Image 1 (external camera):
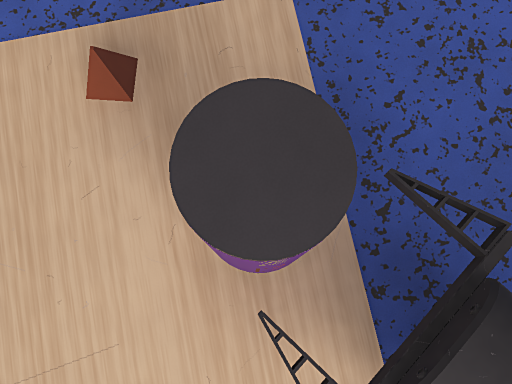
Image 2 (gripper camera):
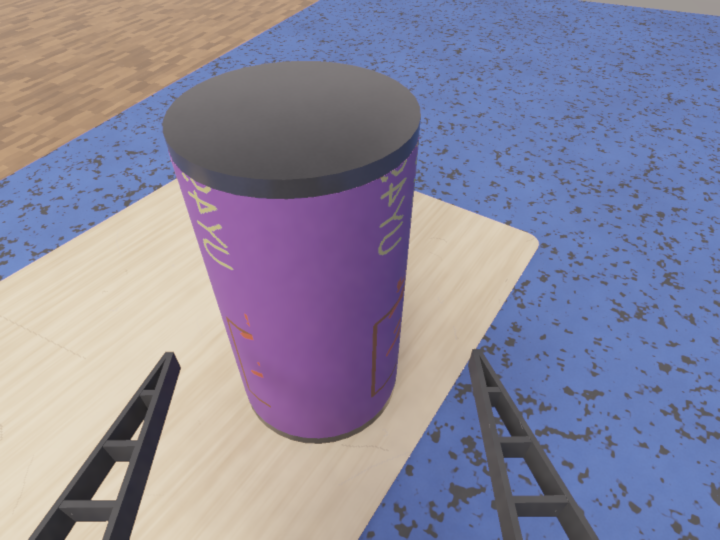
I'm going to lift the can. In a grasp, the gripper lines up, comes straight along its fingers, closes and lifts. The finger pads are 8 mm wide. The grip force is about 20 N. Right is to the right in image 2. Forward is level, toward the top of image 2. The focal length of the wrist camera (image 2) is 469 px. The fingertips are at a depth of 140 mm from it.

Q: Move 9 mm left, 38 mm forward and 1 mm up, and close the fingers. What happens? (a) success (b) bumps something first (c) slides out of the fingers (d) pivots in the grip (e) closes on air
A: a
